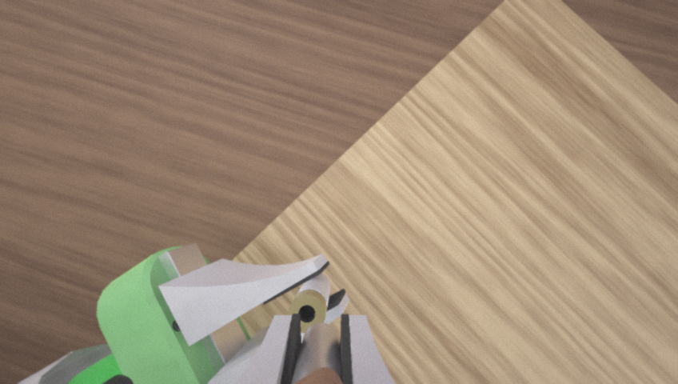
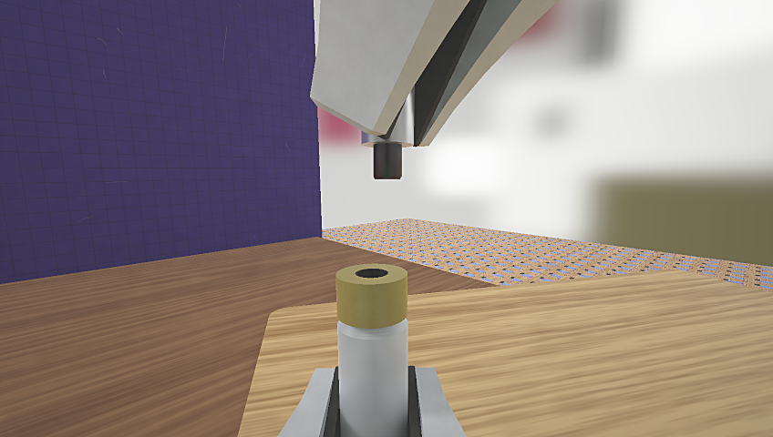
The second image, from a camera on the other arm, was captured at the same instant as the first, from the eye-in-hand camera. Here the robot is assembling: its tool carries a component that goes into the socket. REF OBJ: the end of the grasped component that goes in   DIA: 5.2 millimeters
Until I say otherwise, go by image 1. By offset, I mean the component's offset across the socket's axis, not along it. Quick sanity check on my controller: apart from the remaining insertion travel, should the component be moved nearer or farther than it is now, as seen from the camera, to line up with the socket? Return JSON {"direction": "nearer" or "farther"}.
{"direction": "farther"}
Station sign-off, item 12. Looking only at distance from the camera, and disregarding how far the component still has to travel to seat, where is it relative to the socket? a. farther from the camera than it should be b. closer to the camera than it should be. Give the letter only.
b
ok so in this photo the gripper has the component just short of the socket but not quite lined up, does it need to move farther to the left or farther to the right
farther to the left
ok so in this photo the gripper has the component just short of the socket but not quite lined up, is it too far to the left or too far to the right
too far to the right
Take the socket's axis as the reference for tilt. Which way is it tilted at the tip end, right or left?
left
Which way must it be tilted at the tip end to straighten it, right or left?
right
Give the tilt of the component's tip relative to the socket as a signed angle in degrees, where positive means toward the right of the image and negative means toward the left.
-1.9°
